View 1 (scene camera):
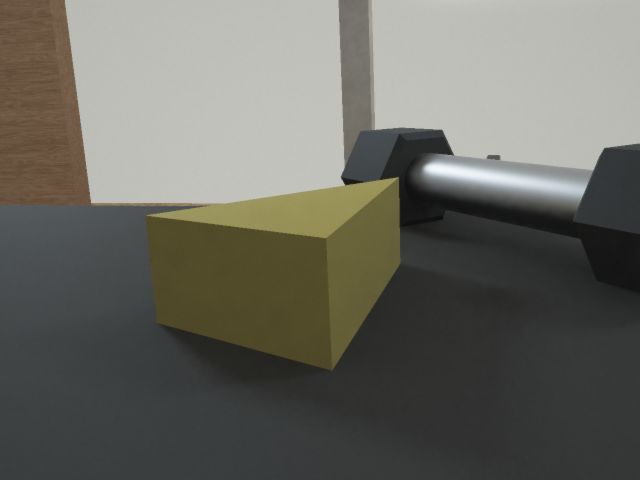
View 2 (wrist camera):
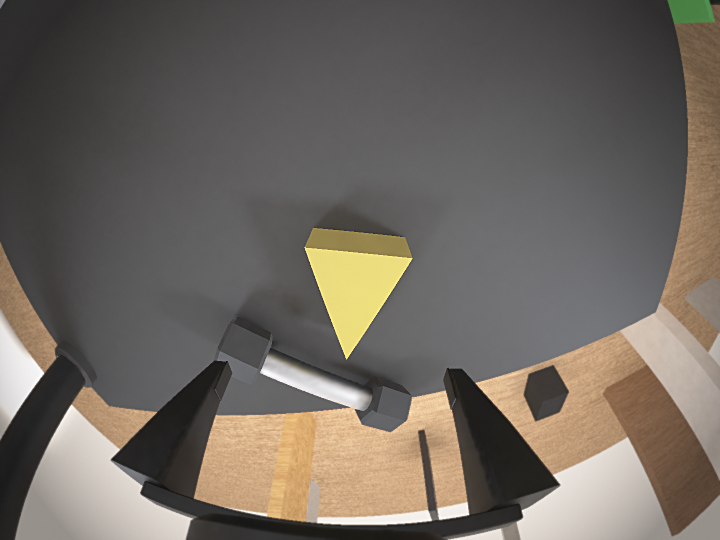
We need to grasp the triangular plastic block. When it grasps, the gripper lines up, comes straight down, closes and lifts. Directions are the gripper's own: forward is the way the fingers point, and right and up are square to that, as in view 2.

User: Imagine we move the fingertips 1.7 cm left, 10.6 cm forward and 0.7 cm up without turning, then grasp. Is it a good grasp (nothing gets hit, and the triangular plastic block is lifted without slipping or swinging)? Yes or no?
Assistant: No

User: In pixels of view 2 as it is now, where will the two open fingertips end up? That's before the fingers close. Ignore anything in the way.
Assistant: [259, 252] and [389, 253]

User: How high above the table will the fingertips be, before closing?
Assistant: -0.6 cm

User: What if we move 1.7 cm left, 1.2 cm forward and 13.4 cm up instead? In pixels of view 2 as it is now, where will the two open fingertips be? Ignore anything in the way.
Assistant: [155, 51] and [434, 20]

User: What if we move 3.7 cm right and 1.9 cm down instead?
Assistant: [311, 398] and [503, 391]

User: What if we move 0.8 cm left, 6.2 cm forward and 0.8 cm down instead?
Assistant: [255, 303] and [408, 307]

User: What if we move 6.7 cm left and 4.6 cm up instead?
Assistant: [94, 277] and [274, 284]
